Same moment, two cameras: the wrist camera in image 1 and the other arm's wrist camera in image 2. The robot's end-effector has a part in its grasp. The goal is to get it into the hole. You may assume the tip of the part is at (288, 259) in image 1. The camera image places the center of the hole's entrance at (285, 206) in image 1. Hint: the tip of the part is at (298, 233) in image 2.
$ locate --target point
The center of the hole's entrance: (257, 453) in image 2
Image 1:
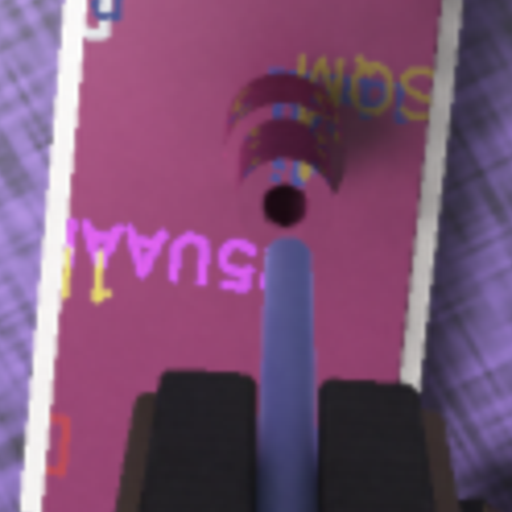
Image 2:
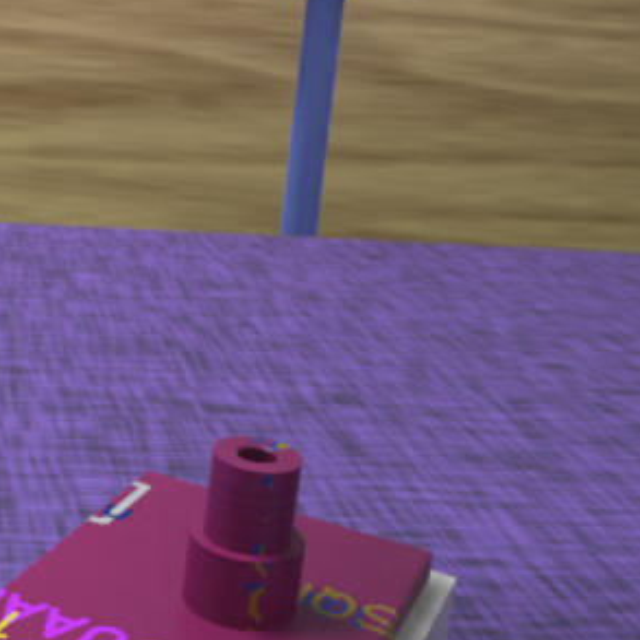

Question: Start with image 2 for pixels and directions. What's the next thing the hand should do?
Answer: Swing the part's tail end 2 degrees nearer to the camera, pivoting on its tip. Shift the part 2 mm to the left and 9 mm nearer to the camera. Then slide it straight in.
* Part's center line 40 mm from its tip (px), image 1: (287, 496)
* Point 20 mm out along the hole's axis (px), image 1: (288, 289)
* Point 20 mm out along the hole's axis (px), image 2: (274, 320)
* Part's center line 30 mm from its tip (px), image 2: (323, 19)
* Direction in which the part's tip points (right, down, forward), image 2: [-0.07, 0.97, 0.23]
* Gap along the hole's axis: 30 mm
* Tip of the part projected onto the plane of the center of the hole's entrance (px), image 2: (272, 432)
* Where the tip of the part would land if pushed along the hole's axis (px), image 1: (284, 137)
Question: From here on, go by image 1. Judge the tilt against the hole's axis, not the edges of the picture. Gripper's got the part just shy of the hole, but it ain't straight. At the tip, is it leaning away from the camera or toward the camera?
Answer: Away
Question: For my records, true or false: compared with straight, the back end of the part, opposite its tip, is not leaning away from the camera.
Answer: True
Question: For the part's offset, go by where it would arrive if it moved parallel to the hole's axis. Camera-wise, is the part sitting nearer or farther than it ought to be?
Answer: nearer
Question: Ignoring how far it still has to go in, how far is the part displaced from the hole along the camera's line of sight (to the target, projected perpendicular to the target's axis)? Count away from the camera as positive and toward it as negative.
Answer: -9 mm
